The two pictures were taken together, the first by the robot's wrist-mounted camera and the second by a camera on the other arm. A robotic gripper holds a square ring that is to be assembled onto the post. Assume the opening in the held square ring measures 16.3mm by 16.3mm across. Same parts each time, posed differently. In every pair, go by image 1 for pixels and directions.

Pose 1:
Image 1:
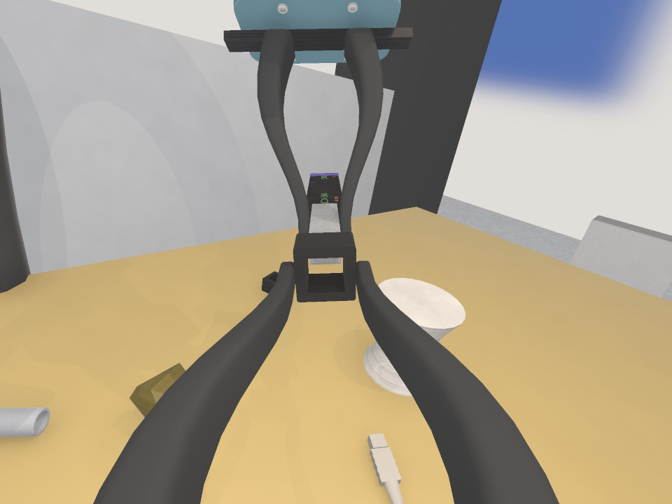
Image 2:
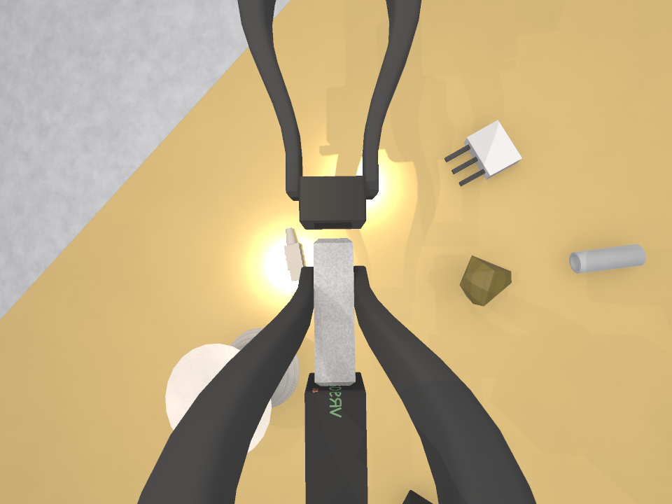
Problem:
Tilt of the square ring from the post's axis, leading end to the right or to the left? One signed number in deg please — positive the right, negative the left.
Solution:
0
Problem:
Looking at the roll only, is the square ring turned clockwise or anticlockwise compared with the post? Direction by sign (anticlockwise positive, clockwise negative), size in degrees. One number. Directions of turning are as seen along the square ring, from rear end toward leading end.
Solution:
0
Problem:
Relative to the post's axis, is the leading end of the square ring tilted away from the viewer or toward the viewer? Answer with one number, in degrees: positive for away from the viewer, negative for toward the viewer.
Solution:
0
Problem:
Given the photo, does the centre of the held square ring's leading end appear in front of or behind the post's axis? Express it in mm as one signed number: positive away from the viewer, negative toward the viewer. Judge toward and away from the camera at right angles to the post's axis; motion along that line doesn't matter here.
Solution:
0.4
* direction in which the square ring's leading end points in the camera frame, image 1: [-0.03, -0.42, 0.91]
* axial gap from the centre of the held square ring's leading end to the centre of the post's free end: 5.8 mm

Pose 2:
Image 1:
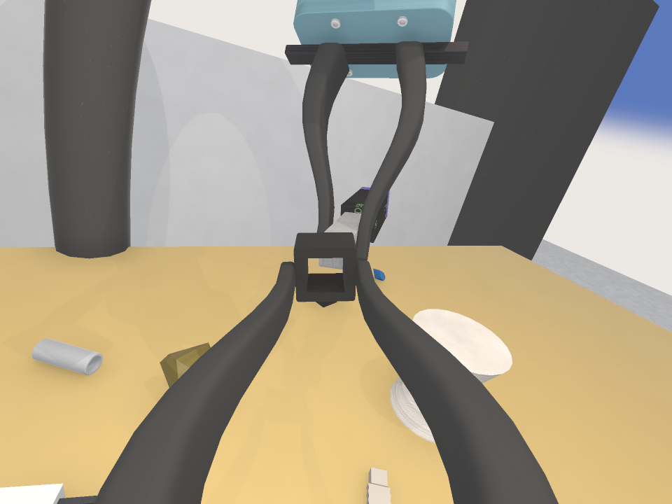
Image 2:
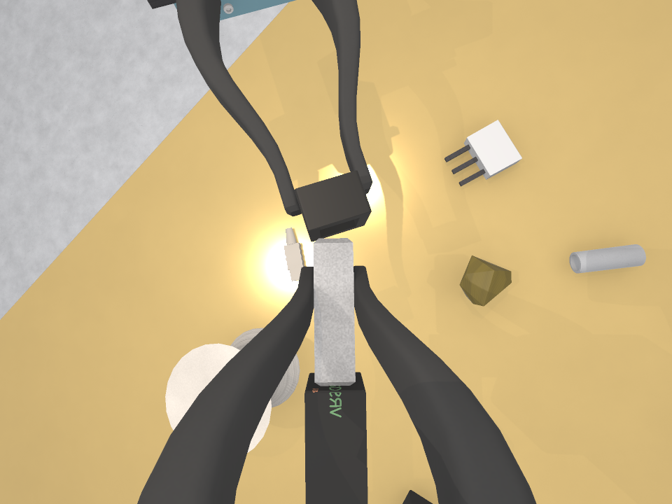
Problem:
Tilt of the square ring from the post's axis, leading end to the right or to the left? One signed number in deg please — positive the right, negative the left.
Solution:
-17
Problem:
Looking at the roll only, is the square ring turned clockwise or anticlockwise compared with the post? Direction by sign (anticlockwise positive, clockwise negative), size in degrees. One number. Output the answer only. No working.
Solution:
2
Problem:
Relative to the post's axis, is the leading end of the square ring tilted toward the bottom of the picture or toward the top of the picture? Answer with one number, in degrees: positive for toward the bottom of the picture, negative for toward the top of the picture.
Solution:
-5
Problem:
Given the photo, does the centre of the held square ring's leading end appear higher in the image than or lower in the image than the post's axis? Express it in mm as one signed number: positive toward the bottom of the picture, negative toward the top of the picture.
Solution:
-0.1
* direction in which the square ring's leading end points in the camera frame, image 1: [-0.03, -0.42, 0.91]
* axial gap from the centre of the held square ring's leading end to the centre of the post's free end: 4.7 mm

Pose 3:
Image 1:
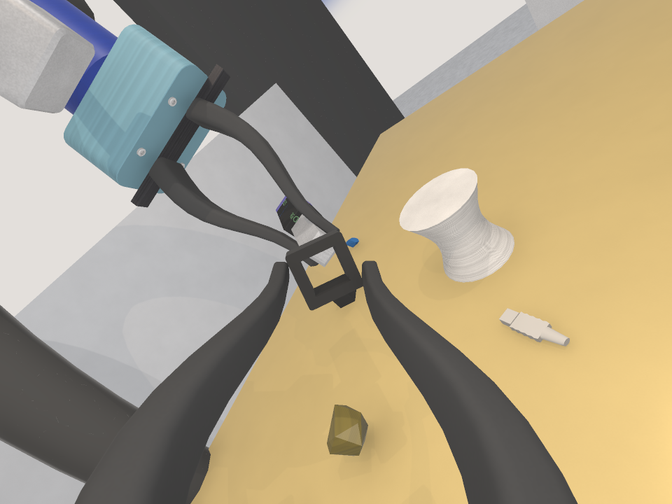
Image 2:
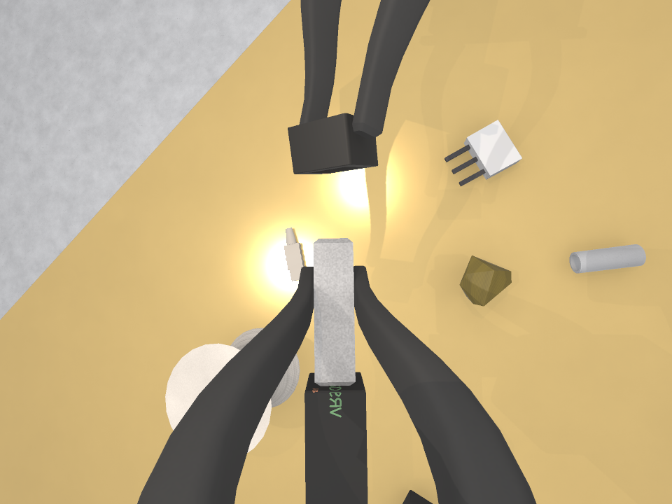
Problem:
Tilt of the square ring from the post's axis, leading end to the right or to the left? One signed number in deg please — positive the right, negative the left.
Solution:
7
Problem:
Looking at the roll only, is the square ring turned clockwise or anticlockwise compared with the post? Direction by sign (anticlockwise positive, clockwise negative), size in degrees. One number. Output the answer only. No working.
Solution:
-31
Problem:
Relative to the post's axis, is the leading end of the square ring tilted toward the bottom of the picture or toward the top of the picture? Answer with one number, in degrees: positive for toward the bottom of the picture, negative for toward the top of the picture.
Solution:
12
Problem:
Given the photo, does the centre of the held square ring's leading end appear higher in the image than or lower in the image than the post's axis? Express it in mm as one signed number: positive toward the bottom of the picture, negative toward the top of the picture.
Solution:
-2.0
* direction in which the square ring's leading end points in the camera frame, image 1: [-0.12, -0.11, 0.99]
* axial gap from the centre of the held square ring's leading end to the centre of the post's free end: 27.1 mm

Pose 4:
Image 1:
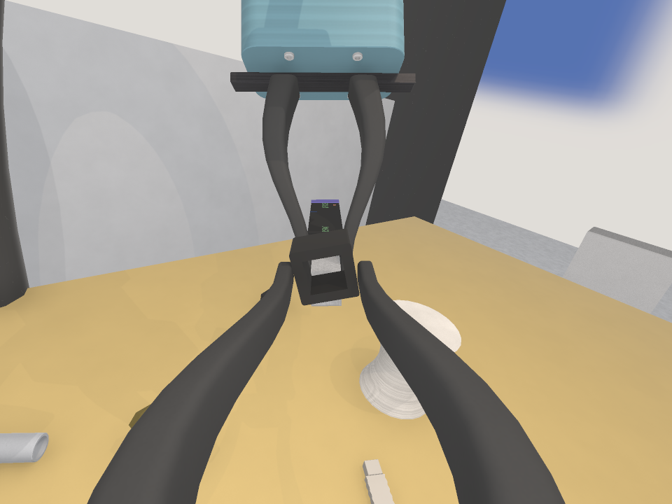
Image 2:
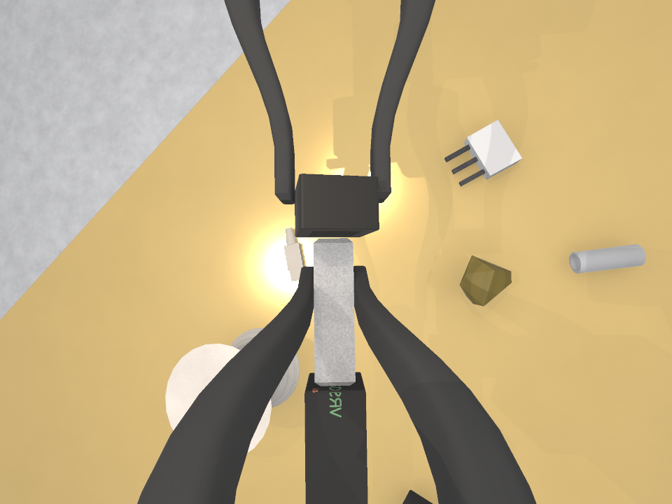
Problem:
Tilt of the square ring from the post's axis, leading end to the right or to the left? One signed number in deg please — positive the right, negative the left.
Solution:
0
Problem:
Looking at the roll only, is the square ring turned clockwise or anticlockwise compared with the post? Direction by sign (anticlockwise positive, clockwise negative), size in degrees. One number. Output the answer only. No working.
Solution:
10
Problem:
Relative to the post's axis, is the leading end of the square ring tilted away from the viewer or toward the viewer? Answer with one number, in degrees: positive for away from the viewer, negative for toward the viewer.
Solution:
0
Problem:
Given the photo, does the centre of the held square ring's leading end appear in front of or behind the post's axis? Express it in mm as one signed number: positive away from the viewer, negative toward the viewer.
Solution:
-20.4
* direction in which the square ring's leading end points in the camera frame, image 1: [-0.03, -0.42, 0.91]
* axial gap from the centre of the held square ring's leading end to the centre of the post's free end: 0.1 mm

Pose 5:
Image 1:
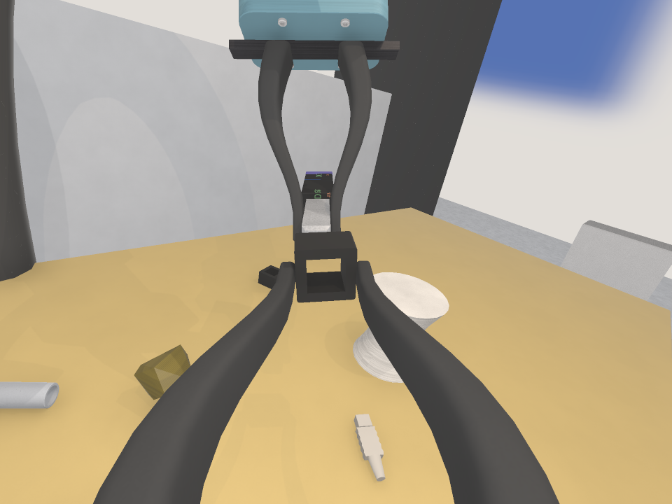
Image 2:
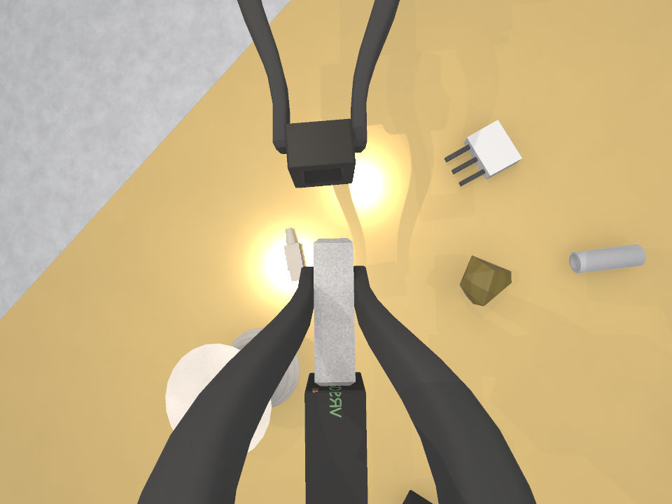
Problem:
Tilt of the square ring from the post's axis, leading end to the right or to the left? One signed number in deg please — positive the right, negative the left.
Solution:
-4
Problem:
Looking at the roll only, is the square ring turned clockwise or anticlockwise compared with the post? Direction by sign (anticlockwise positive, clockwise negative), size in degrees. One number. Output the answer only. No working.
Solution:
0
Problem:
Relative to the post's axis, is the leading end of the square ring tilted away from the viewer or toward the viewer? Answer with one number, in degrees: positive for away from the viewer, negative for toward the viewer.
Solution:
-3
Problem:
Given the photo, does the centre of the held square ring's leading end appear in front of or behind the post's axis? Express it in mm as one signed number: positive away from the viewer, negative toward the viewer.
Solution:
-2.7
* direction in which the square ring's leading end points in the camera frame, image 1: [-0.11, -0.46, 0.88]
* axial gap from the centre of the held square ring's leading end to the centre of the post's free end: 25.5 mm
